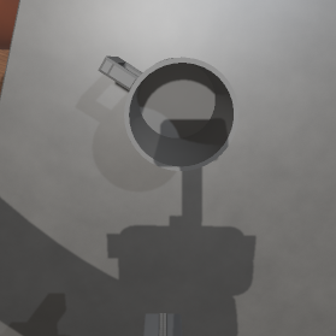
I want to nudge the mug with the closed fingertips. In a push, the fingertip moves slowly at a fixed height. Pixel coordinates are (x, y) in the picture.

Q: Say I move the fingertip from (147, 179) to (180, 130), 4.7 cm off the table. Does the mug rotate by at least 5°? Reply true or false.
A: true
